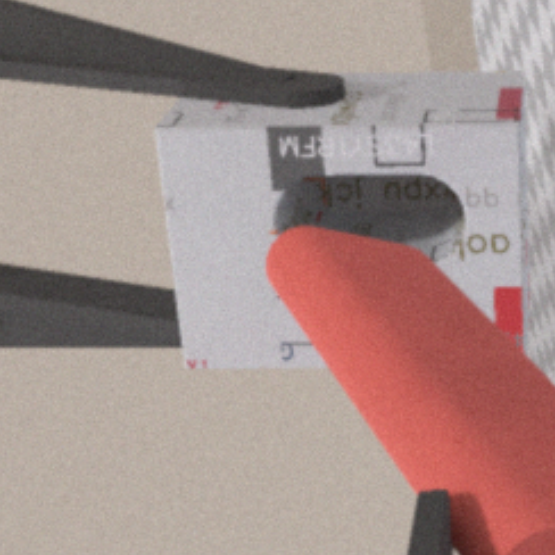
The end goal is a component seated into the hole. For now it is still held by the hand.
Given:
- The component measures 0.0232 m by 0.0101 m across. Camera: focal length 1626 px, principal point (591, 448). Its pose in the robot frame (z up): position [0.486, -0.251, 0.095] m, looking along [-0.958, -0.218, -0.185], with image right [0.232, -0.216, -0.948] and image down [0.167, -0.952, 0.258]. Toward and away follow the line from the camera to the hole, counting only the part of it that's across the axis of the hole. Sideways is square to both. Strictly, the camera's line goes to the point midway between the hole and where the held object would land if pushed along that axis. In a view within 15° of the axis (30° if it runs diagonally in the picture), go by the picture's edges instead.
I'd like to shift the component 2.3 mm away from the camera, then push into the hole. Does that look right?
Not yet. That move goes the wrong way. Tilt the component's tail end 20 deg left and 9 deg away from the camera, pivoting on its leading end. Roll it 19 deg counterclockwise, as seen from its tail end. Move the component 2.3 mm towards the camera. Then slide it straight in.
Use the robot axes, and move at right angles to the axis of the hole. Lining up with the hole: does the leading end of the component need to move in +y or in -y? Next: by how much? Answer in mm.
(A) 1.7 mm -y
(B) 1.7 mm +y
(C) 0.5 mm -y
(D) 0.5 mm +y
B
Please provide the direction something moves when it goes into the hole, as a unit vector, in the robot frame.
[-0.94, 0.23, -0.26]
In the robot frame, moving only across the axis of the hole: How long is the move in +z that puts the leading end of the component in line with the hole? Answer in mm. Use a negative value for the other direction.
-1.2
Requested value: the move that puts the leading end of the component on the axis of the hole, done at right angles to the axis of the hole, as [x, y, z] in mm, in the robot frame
[0.8, 1.7, -1.2]
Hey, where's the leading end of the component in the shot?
(352, 272)
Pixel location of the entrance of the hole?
(370, 221)
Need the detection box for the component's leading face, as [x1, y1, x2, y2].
[265, 226, 434, 316]
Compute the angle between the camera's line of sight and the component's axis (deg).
23 deg
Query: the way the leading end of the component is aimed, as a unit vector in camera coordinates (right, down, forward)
[-0.38, -0.39, 0.84]
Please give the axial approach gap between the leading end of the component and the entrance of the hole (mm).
15.3 mm
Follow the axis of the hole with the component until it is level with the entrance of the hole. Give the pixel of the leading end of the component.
(364, 235)
